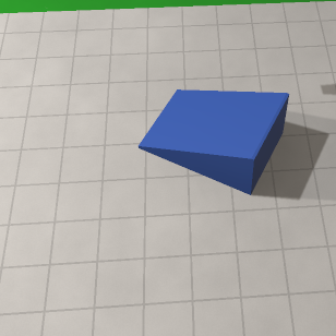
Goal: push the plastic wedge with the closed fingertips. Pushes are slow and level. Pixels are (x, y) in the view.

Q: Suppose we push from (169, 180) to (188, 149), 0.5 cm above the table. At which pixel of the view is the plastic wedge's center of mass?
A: (227, 134)

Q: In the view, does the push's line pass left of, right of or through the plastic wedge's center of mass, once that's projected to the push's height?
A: Left of it

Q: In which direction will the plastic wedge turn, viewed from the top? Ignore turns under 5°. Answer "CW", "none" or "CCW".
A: CW
